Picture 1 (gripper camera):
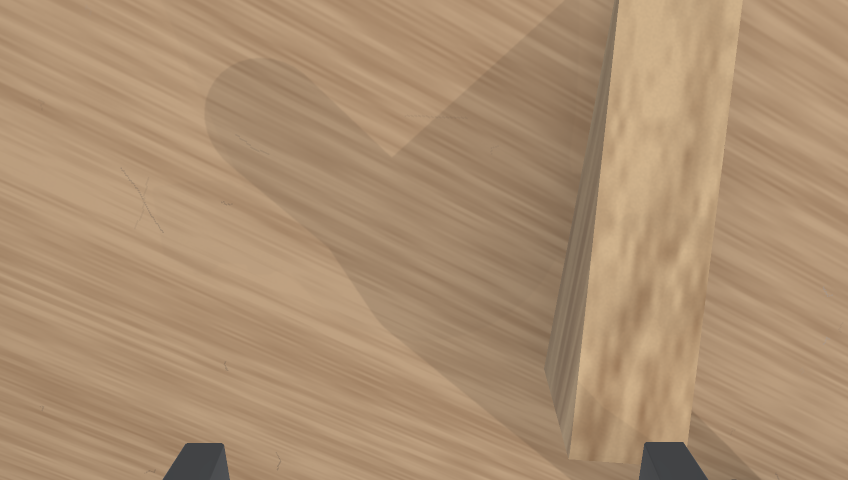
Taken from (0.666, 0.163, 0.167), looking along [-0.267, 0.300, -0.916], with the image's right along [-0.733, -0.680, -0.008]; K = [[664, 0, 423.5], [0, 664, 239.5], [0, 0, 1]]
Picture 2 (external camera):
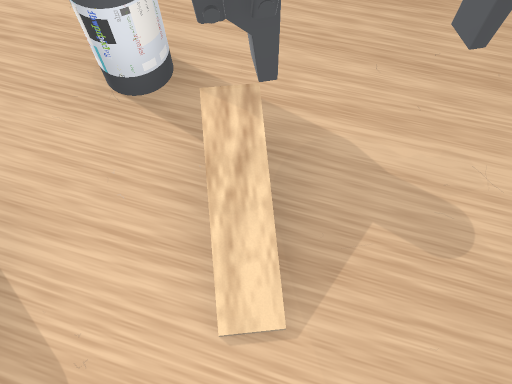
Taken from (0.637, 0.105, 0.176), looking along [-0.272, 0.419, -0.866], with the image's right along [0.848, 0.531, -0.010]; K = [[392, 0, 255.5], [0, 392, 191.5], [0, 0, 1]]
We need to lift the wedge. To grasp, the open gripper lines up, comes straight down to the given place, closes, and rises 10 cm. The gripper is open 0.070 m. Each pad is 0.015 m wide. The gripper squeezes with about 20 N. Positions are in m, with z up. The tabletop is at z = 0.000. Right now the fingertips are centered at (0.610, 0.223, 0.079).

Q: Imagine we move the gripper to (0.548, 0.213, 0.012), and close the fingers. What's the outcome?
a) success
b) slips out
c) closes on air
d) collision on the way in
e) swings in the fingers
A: a

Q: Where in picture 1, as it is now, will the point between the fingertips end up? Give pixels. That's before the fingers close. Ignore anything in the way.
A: (614, 400)

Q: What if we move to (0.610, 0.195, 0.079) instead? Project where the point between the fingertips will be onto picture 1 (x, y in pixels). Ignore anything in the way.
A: (552, 378)

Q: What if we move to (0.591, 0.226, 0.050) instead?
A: (485, 430)
